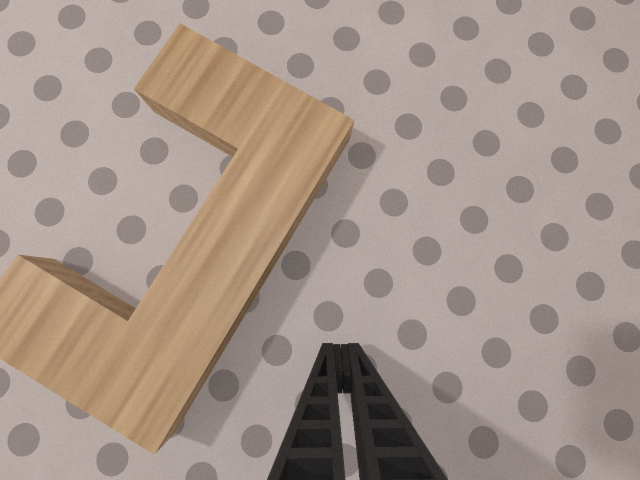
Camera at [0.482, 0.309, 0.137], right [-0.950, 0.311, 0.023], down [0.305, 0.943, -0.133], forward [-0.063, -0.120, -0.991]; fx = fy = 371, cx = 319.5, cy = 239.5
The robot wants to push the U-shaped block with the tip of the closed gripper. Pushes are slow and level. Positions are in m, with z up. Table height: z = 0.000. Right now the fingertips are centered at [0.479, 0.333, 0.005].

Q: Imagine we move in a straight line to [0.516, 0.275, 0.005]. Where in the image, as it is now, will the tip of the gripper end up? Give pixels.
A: [190, 228]

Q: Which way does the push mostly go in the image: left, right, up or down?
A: left

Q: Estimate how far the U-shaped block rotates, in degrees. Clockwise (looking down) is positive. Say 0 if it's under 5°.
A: 0
